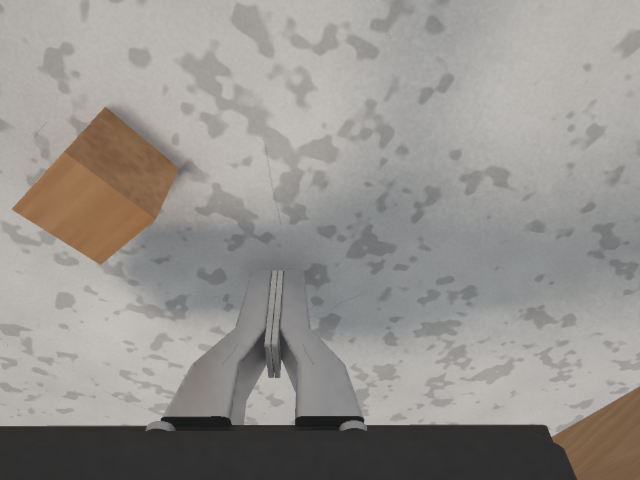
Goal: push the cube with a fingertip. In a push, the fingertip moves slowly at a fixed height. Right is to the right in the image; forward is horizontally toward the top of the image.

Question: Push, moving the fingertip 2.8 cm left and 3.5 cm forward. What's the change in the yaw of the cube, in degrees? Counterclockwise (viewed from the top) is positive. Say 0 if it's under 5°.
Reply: 24
